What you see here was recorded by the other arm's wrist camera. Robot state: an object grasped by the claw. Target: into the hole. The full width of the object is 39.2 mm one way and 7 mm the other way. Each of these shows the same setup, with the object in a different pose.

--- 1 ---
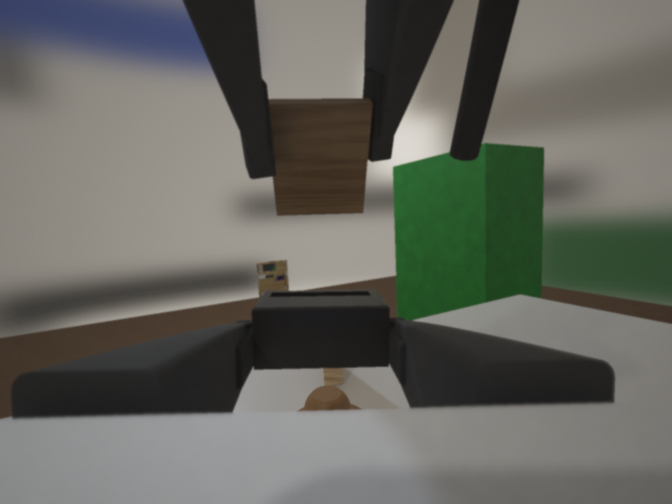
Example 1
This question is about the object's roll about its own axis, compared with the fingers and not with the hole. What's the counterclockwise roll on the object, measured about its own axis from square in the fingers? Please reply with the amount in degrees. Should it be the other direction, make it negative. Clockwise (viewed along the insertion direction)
-15.3
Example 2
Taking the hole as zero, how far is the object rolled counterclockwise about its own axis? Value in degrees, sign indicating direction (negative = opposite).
2.2

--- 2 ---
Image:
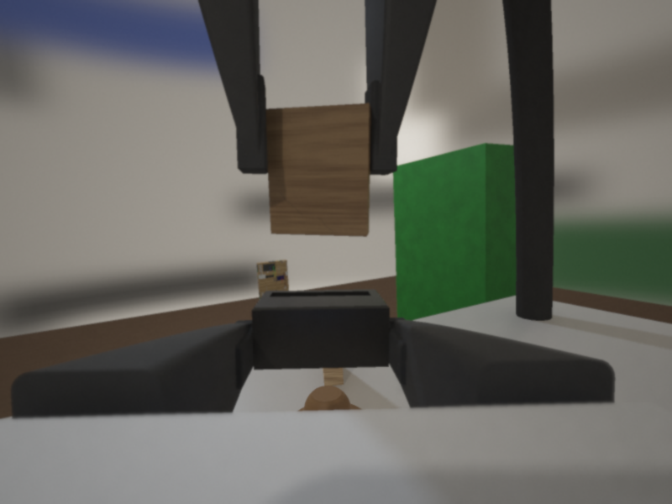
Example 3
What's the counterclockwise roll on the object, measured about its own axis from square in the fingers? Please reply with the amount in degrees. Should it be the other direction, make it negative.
-20.0
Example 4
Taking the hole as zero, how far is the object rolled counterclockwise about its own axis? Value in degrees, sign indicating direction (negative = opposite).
-14.2

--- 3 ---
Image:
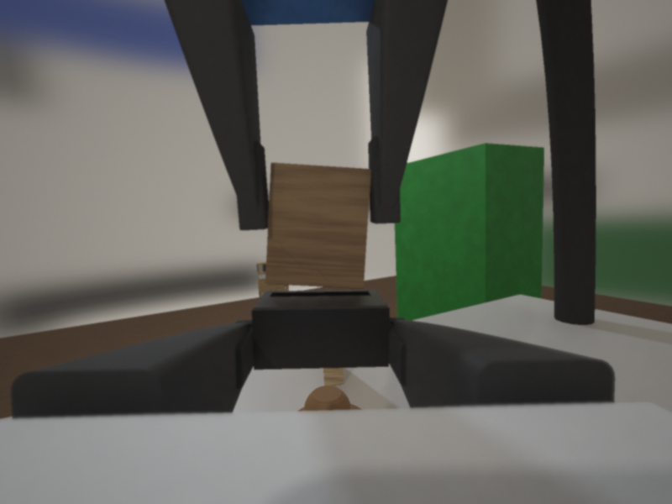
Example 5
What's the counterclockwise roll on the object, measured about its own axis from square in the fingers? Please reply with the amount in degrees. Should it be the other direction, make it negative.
0.3
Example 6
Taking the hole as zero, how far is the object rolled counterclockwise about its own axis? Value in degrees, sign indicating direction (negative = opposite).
0.0

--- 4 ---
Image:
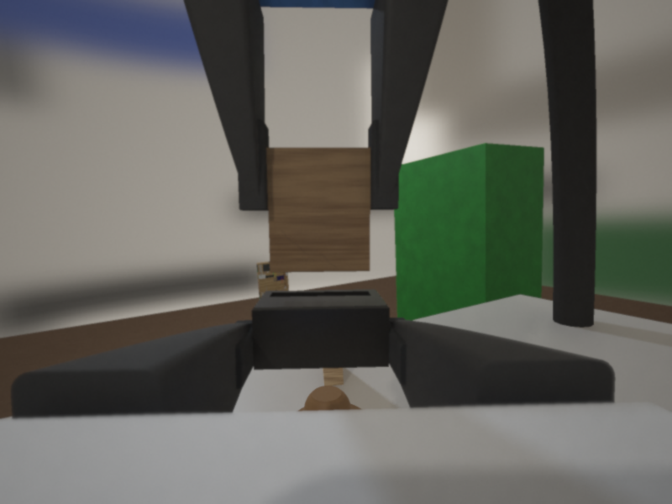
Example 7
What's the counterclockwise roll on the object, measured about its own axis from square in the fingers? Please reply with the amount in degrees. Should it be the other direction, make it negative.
0.0
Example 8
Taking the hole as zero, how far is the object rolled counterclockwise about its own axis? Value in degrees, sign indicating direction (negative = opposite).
0.0

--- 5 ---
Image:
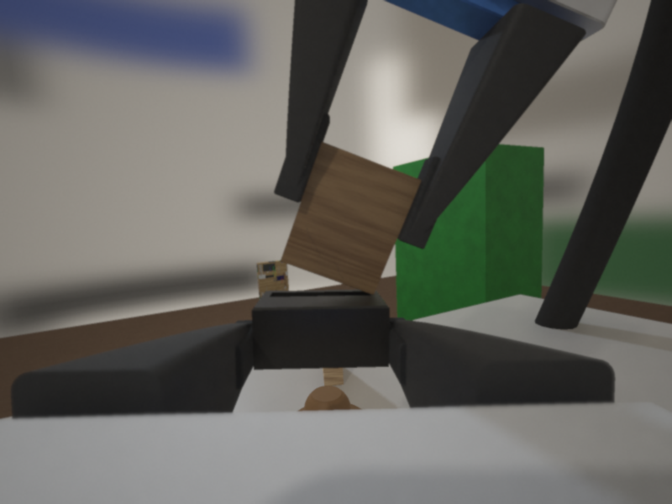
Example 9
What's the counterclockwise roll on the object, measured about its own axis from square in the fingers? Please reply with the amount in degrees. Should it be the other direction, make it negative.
0.0
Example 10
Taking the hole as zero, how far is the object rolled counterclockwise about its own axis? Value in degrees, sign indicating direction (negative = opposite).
-1.3

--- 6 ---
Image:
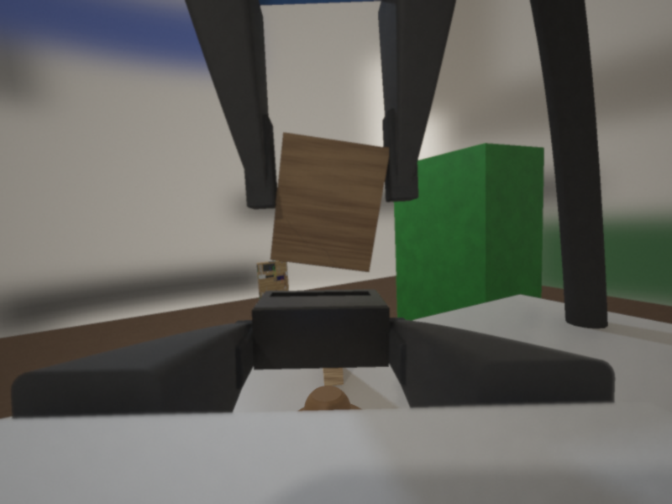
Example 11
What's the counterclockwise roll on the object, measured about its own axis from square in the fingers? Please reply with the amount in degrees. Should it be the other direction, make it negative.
-0.8
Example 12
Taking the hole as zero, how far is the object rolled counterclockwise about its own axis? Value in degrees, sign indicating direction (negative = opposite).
0.0

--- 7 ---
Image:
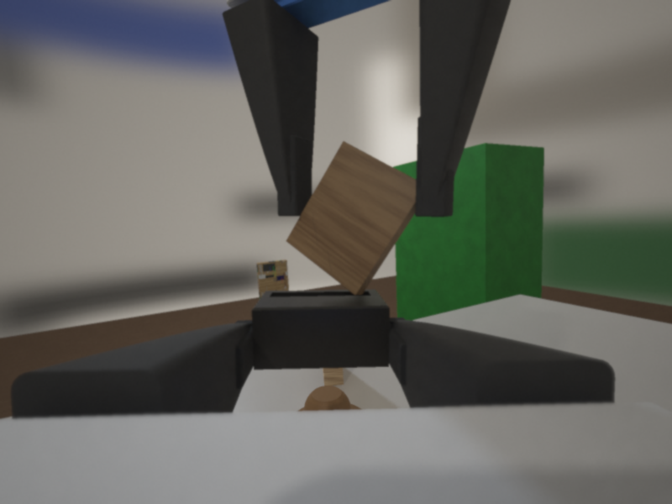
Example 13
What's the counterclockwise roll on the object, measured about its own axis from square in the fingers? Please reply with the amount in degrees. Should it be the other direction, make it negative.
3.0
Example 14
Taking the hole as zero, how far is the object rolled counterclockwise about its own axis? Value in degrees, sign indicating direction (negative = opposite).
-32.4

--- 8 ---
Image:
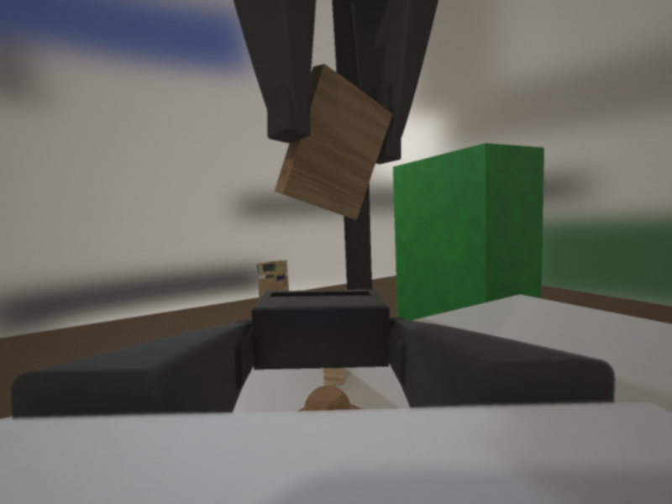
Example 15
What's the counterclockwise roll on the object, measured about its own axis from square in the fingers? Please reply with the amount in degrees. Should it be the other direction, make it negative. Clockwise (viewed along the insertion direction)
-4.0
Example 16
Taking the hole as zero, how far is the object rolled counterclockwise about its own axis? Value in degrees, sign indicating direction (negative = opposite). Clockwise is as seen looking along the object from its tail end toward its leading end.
37.8
